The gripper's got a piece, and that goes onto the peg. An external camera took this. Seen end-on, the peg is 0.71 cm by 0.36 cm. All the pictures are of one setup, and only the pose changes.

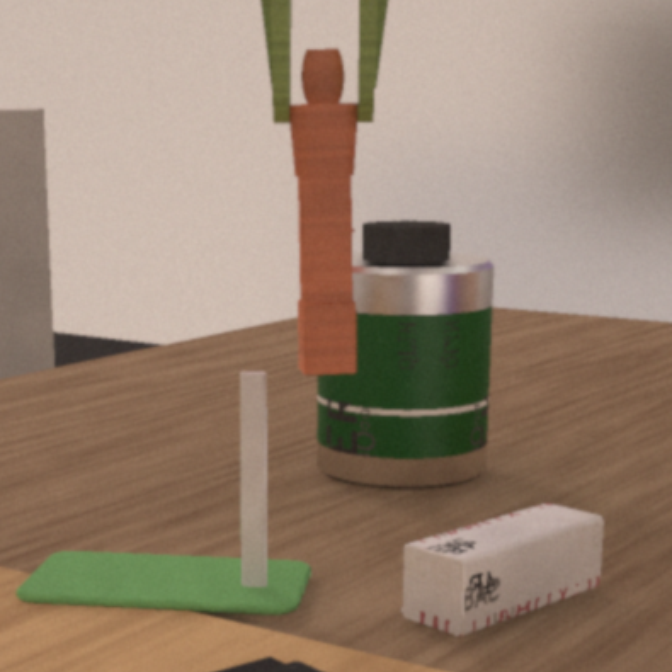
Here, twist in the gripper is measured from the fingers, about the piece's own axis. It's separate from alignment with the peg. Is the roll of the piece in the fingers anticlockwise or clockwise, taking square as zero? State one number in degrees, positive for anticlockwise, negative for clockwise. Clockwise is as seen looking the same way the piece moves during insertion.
11
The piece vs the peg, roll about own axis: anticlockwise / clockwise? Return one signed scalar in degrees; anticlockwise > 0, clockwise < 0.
16
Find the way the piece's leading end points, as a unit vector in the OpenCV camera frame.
[0.03, 0.96, 0.29]

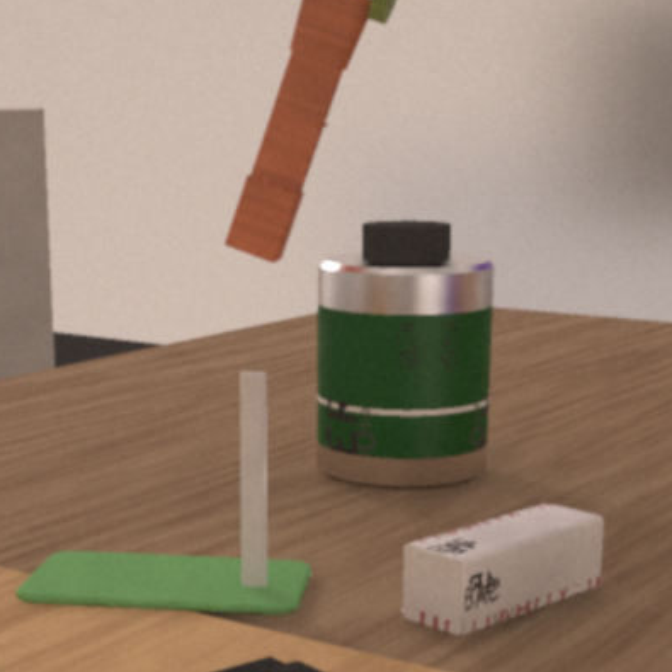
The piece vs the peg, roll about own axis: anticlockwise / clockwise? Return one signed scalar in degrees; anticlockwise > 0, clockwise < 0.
-3
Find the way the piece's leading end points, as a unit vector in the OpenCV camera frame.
[-0.32, 0.89, 0.33]

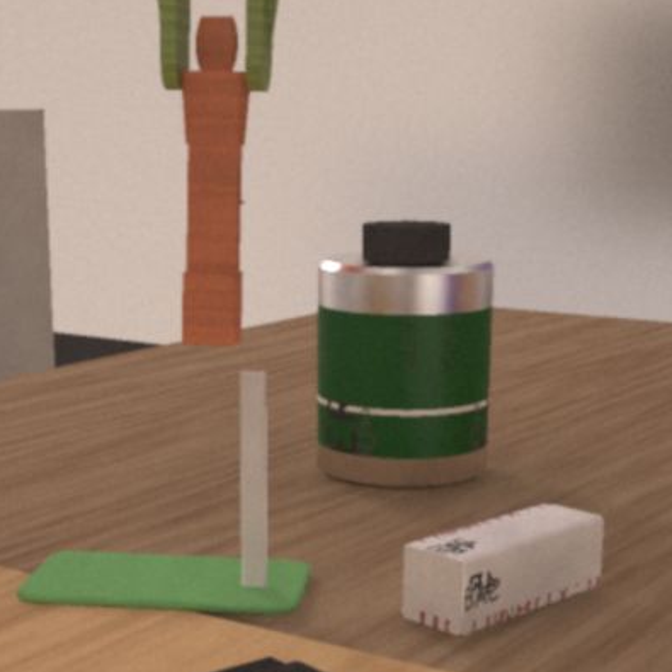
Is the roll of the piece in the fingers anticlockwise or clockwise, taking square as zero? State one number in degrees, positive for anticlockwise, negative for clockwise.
0
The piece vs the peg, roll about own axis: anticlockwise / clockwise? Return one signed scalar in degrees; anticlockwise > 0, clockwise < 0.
-2
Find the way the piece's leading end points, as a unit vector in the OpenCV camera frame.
[-0.02, 0.97, 0.25]

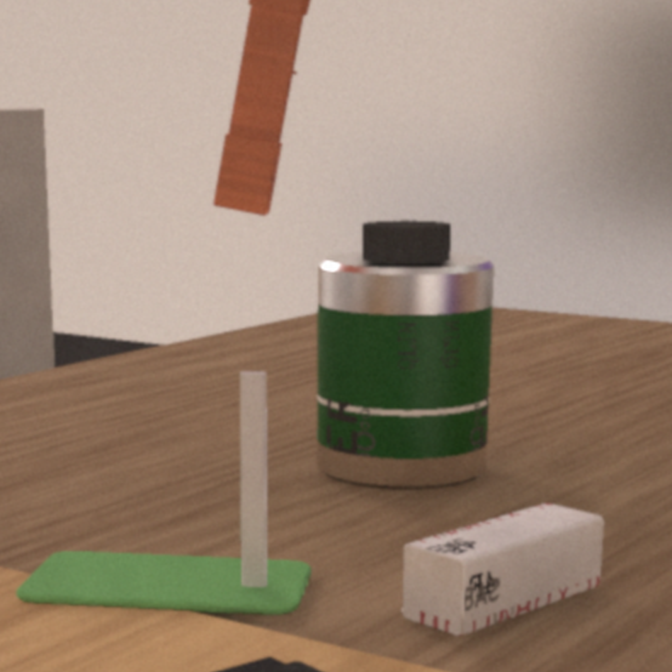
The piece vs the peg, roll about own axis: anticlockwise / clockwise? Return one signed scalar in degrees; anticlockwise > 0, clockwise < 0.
1
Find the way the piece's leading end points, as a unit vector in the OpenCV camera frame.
[-0.18, 0.94, 0.29]

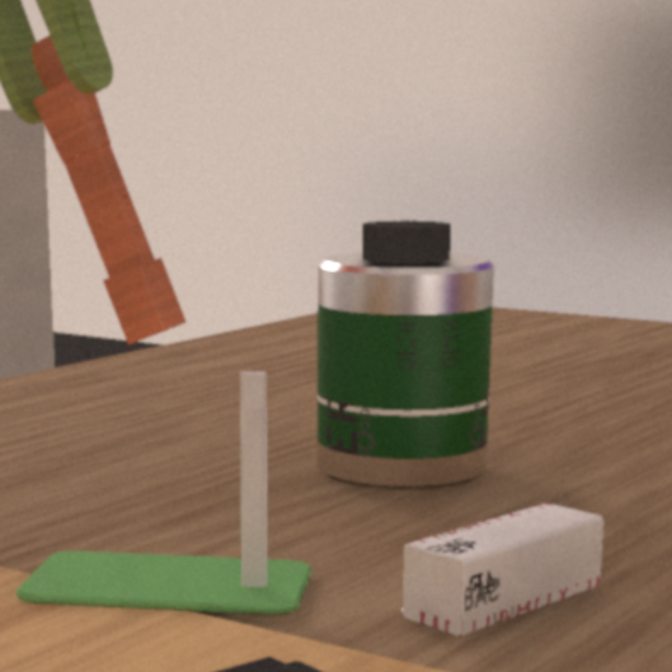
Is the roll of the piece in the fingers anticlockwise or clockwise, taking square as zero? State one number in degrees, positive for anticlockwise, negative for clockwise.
0
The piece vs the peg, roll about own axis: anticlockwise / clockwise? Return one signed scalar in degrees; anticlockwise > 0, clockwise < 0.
-25
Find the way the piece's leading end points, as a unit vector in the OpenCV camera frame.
[0.36, 0.92, 0.15]

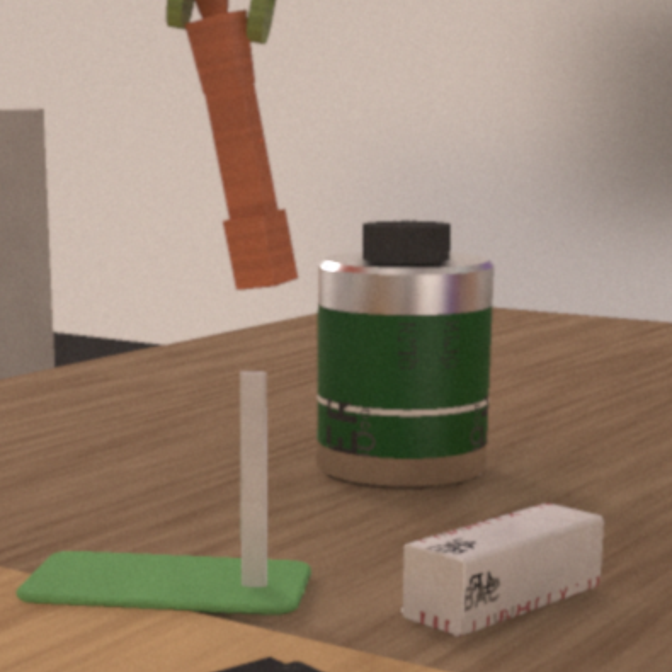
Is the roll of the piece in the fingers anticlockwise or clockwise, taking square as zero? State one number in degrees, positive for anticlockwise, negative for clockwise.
-30
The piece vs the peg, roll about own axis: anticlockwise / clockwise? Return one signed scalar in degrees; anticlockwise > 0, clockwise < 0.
-31
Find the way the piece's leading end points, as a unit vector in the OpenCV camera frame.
[0.19, 0.95, 0.26]

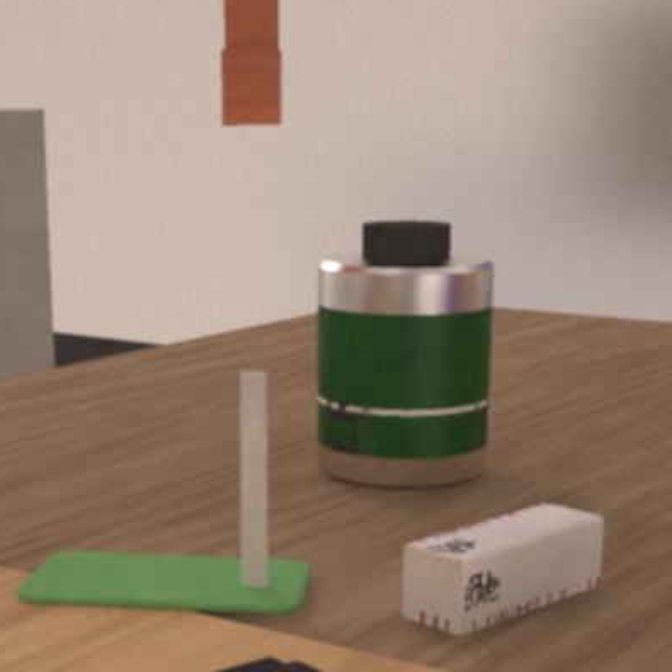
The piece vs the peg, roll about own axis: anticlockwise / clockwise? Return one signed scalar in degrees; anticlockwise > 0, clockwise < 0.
0
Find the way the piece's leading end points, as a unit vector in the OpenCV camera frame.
[0.01, 0.96, 0.28]

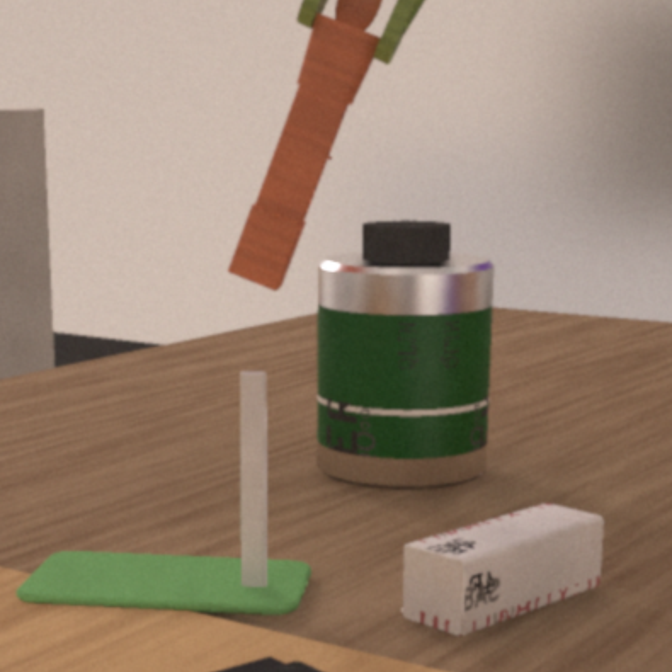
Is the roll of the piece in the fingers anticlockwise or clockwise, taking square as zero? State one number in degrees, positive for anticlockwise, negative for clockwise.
0
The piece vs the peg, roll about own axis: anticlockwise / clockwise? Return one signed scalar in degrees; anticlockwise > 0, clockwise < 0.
0
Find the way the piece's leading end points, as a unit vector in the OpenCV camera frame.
[-0.35, 0.88, 0.31]
